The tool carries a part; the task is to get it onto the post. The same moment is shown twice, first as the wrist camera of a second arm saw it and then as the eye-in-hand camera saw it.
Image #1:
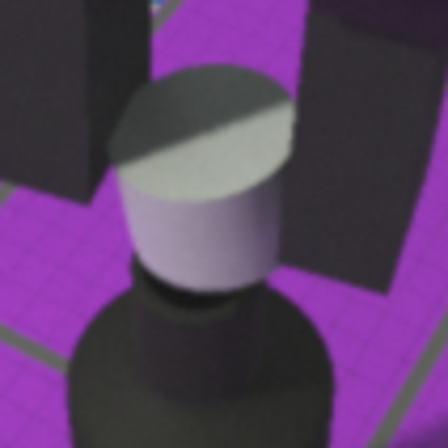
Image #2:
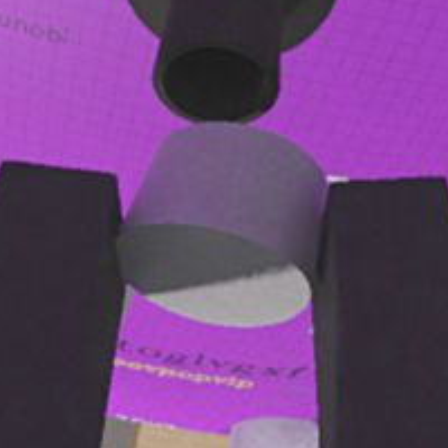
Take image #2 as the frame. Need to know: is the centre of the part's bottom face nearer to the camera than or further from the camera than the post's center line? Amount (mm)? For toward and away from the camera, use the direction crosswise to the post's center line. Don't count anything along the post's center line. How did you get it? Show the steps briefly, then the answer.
Image #2: leading end at (239, 180), post at (215, 86)
Image #1: leading end at (222, 219), post at (198, 263)
Let g be the gap along the axis, d the offset away from image #2's camera, and s the offset to the right in image #2
s ≈ 4.5 mm
In image #2 it looks 12.3 mm out along the axis: 0.7 g + 0.72 d - 0.02 s = 12.3
In image #1 it looks 5.4 mm out along the axis: 0.6 g - 0.74 d - 0.3 s = 5.4
Solving: g = 14.8 mm, d = 2.9 mm
Answer: 2.9 mm further
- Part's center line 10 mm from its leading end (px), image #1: (210, 164)
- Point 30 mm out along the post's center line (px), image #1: (196, 111)
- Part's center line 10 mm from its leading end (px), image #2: (220, 240)
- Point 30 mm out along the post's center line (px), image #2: (191, 262)
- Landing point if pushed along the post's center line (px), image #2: (245, 103)
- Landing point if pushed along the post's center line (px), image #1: (222, 289)
